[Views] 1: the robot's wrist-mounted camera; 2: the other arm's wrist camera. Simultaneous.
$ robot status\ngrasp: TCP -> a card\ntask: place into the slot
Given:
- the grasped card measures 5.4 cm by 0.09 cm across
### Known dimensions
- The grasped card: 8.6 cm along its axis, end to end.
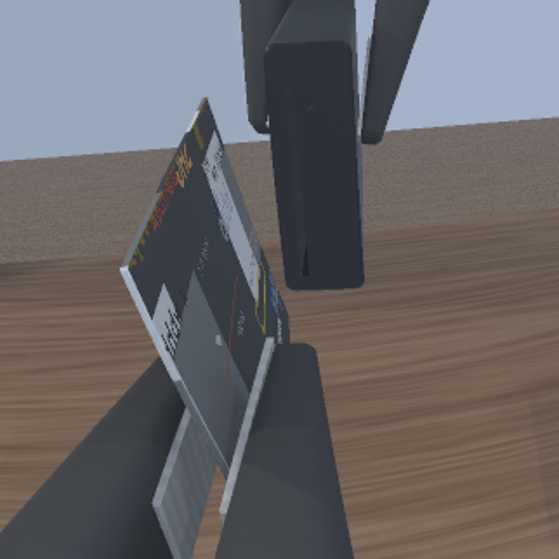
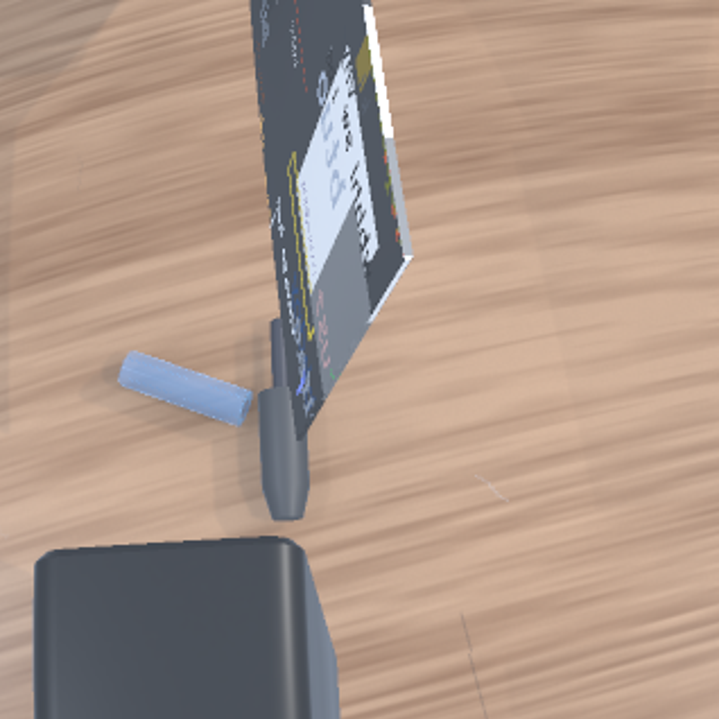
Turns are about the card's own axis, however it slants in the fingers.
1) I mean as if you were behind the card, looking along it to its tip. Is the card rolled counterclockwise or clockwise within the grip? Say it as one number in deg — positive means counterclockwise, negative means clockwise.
16
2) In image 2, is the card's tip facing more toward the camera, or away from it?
Toward
